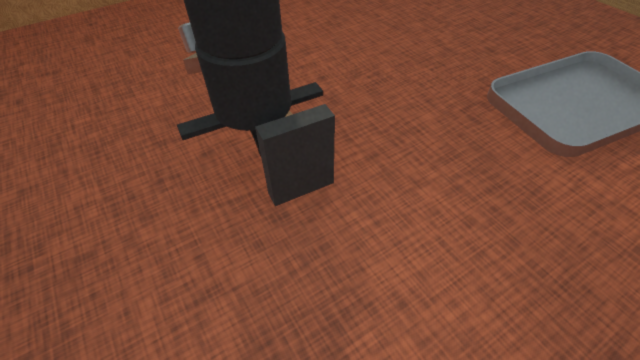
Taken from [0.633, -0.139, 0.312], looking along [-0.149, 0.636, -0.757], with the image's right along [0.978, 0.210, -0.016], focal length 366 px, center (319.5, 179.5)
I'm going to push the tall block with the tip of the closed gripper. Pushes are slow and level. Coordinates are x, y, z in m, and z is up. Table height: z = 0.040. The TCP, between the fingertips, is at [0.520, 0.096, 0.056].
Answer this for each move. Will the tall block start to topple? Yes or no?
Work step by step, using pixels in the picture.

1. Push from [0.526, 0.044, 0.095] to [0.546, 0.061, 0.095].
Center of mass: [298, 158]
Path: [242, 167] to [272, 156]
The push is 0.055 m up, and the edge of the base is 0.031 m past the center of mass.
Tipping takes table friction over about 0.6, and most tables have less.
Answer: No
